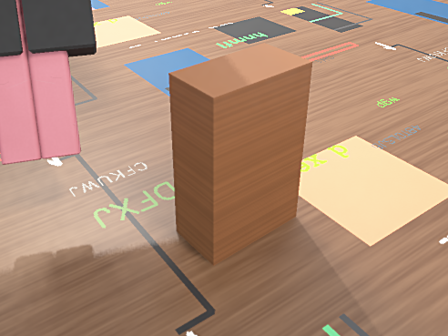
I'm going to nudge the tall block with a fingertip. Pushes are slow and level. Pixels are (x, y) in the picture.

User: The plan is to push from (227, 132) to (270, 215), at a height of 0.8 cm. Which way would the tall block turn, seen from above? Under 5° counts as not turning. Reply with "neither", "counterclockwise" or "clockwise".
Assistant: clockwise
